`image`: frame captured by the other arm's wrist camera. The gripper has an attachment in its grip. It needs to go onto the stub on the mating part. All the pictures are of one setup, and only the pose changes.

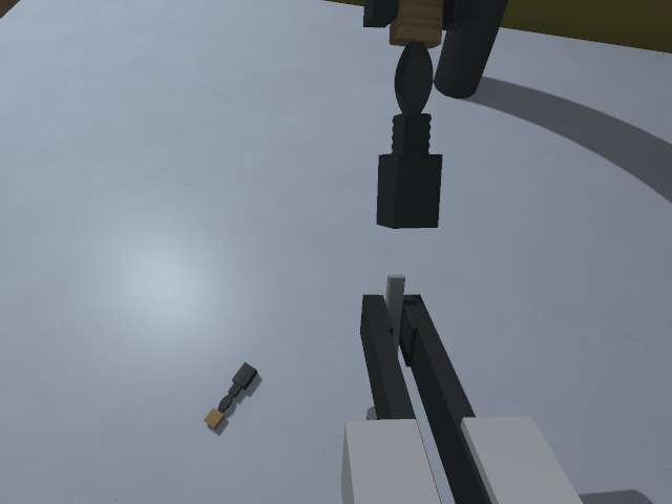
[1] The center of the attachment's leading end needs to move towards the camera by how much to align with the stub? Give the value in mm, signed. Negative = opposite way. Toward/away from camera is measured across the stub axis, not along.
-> +4.1
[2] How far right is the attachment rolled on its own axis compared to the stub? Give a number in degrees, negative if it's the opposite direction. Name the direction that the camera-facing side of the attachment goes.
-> +13
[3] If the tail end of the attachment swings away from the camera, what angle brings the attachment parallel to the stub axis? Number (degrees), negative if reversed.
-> -10
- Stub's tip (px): [396, 276]
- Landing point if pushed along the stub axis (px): [402, 271]

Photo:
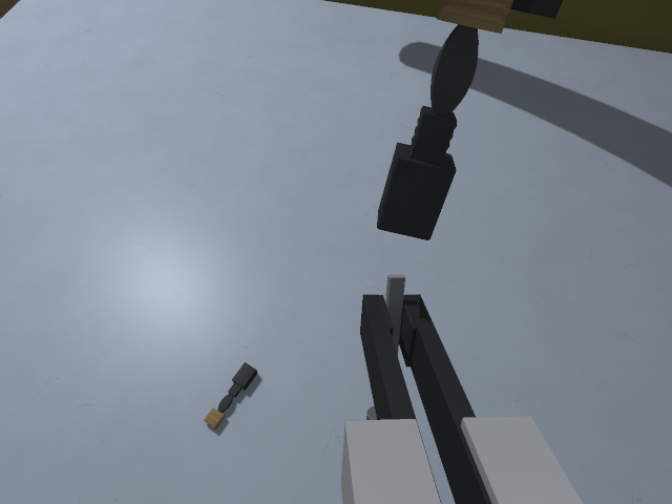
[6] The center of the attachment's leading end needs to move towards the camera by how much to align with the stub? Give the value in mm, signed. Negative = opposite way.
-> -2.4
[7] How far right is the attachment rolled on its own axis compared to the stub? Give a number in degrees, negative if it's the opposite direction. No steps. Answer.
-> -10
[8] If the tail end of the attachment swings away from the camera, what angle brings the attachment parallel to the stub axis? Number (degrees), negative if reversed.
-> +12
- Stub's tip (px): [396, 276]
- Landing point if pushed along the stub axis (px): [398, 279]

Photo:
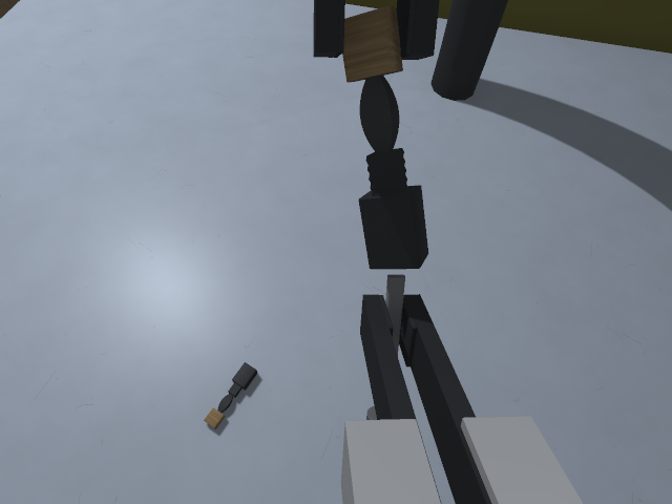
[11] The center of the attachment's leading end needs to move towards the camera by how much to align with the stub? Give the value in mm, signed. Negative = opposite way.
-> -3.0
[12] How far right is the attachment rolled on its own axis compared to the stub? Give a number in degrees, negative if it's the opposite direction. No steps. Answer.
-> -28
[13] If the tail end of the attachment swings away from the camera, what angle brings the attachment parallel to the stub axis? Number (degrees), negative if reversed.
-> 0
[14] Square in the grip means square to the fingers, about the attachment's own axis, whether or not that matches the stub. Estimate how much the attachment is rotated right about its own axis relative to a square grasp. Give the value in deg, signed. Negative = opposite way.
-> -28
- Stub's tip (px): [396, 276]
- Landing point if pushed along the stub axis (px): [397, 280]

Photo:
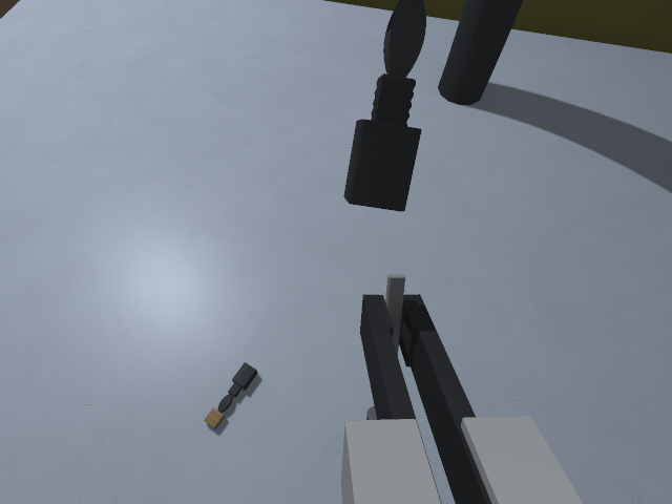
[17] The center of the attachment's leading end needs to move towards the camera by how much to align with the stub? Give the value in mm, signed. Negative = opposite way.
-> -8.3
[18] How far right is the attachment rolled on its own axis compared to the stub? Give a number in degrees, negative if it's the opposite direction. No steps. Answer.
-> 0
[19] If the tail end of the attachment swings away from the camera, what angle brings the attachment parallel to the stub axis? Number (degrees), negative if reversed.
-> -7
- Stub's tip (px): [396, 276]
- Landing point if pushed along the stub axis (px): [367, 284]

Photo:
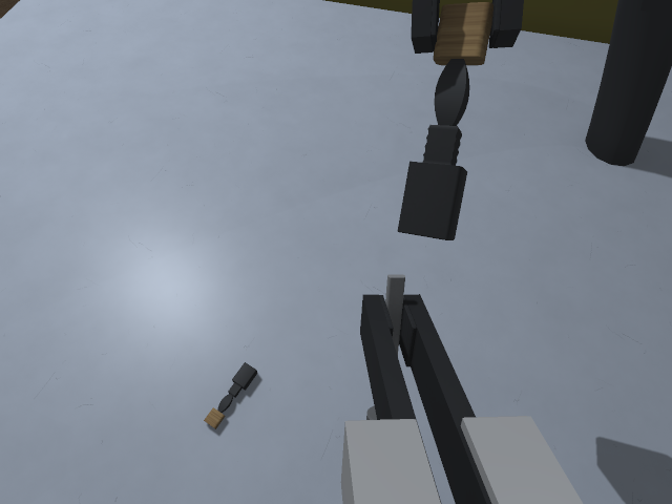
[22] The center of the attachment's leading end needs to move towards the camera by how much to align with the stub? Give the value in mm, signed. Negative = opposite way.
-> +4.8
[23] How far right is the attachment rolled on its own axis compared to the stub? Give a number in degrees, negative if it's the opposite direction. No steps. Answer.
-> -31
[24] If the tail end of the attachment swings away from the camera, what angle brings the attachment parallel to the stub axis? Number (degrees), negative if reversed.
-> -16
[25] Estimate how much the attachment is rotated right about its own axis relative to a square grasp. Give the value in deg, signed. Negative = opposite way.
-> -11
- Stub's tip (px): [396, 276]
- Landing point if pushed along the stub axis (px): [422, 272]

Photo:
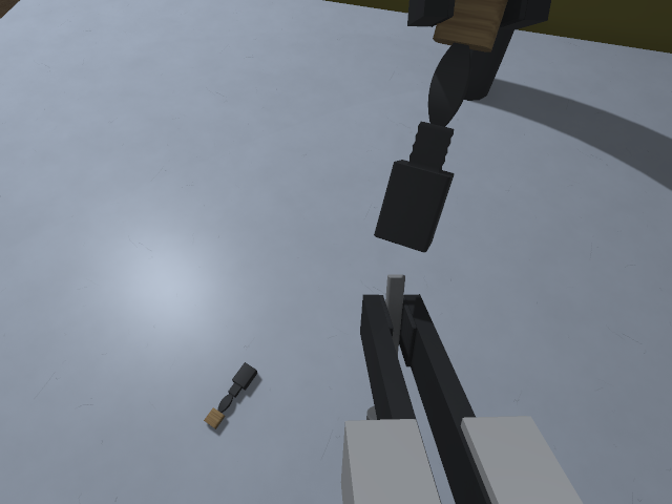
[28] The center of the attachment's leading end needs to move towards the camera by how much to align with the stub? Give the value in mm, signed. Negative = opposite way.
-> -4.4
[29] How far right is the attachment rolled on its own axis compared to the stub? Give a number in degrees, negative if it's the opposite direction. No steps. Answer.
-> -25
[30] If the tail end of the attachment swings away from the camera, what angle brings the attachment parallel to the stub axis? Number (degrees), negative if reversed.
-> -3
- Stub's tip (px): [396, 276]
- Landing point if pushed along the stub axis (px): [399, 282]
